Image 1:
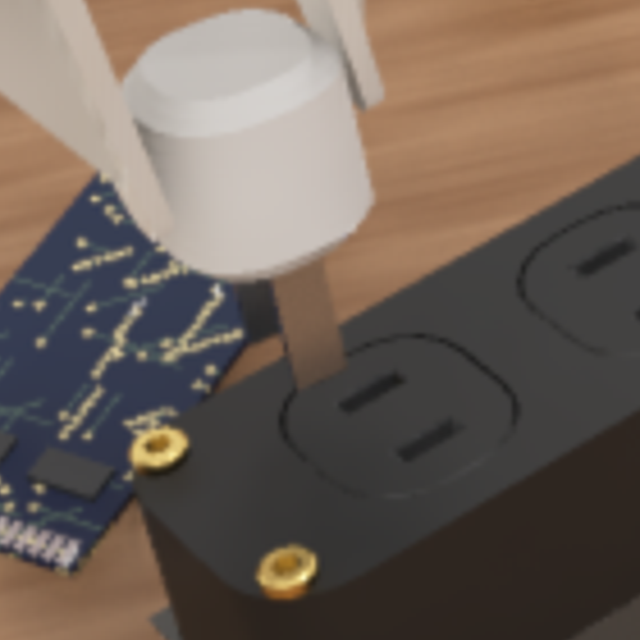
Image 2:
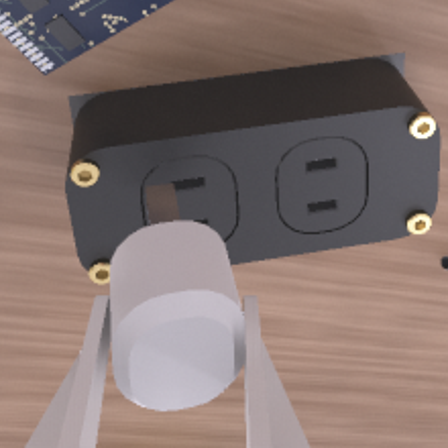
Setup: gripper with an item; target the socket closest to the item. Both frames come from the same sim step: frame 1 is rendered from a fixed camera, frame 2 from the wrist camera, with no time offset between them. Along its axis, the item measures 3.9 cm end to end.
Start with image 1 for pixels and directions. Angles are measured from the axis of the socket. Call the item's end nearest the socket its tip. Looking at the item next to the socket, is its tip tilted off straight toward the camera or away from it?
Its tip is tilted off toward the camera.
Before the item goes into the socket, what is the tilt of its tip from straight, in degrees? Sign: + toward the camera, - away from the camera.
+4.8°
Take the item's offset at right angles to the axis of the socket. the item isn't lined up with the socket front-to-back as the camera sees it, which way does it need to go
forward, toward the camera
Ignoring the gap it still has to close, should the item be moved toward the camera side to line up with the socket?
Yes
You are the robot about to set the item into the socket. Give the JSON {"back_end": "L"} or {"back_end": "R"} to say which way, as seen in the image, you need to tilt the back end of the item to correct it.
{"back_end": "L"}
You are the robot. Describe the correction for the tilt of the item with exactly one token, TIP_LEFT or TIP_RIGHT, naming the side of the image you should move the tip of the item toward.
TIP_RIGHT
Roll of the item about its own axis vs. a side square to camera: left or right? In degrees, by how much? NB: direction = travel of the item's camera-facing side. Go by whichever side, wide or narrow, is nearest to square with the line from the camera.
Right, 18.2 degrees
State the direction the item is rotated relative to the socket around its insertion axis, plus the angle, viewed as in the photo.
clockwise, 4.0°
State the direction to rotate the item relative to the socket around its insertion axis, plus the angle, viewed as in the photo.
counterclockwise, 4.0°
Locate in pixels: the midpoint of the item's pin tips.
(297, 356)
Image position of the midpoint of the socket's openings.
(398, 414)
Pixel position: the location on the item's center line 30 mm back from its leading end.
(242, 128)
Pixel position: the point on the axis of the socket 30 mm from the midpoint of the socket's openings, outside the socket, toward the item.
(339, 203)
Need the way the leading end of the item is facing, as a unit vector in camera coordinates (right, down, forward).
[0.17, 0.91, 0.39]
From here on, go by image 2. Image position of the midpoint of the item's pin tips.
(160, 210)
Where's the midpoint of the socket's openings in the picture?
(190, 206)
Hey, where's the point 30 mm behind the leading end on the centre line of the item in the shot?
(176, 318)
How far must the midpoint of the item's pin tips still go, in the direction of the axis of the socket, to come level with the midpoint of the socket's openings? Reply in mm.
9 mm
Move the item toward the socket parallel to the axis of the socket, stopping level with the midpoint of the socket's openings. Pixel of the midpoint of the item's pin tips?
(159, 185)
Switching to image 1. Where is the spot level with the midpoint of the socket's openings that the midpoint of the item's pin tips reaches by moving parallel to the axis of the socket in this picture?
(314, 415)
